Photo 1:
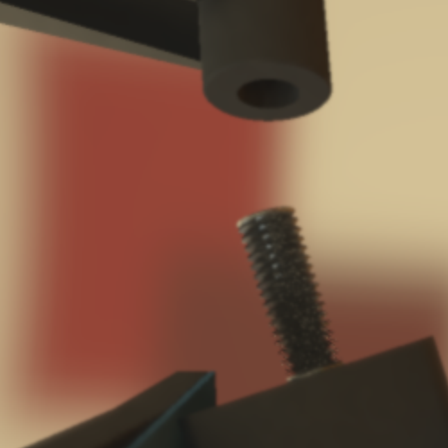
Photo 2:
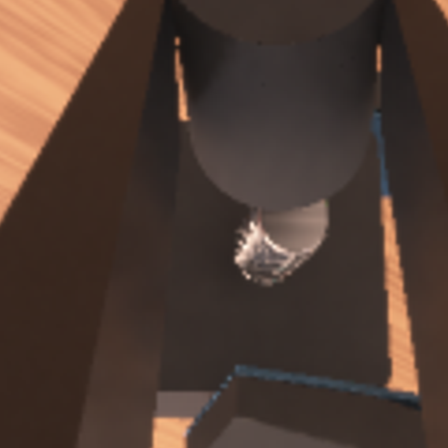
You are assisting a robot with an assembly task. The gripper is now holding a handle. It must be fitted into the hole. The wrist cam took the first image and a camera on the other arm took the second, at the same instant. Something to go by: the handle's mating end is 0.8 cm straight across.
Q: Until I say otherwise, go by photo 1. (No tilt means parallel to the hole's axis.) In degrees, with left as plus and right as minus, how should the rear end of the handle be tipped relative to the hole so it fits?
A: +13°

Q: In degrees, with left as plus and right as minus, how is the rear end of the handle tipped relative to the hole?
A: -13°

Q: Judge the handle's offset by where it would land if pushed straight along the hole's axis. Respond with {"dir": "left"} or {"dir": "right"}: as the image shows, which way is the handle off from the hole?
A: {"dir": "left"}

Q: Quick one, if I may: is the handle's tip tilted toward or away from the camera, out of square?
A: Toward

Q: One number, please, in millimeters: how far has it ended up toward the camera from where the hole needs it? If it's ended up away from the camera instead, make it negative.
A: +1.1 mm

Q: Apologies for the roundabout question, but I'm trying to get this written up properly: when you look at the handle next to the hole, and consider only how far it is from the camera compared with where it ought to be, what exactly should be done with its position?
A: Move it farther from the camera

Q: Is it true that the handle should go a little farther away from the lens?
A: Yes
